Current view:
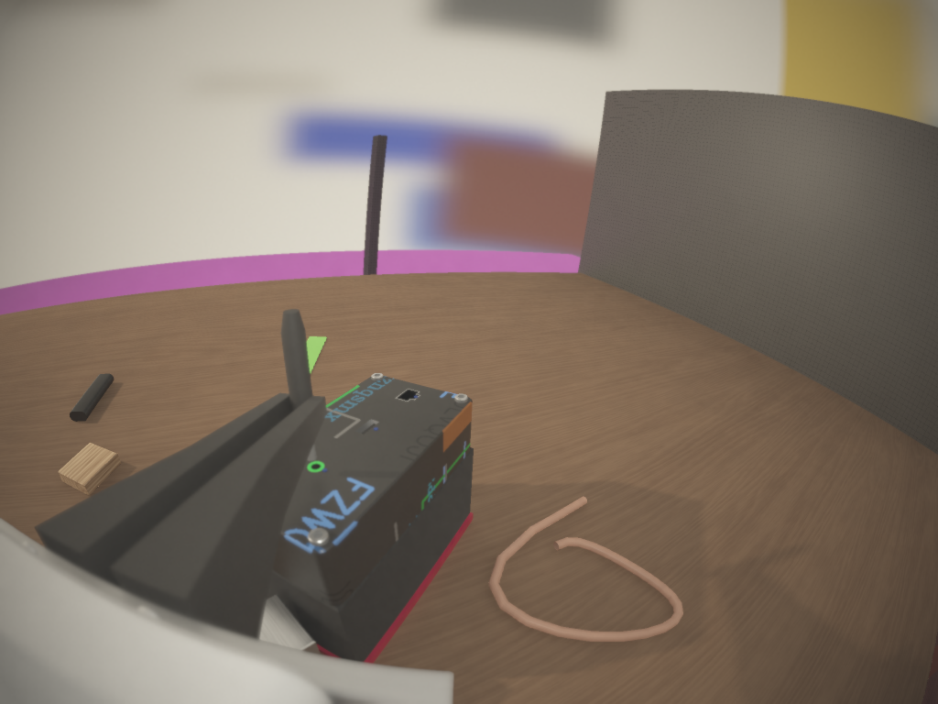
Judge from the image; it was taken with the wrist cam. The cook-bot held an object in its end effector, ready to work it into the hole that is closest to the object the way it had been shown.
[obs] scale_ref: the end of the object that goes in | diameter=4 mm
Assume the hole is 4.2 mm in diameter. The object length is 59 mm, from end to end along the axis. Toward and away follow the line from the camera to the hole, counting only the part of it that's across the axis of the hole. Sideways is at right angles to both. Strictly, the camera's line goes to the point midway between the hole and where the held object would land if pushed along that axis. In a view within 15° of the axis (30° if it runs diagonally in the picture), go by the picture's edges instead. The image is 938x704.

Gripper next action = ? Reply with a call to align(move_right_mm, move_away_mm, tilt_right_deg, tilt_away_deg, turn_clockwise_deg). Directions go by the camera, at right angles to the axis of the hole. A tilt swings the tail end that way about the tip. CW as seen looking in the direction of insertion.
align(1.0, 3.7, 0, 0, 0)
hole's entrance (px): (315, 466)
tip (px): (311, 459)
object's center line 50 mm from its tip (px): (293, 337)
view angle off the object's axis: 55°
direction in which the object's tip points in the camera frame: [-0.04, 0.93, 0.37]
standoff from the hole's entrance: 6 mm
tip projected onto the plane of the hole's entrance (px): (314, 472)
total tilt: 0°
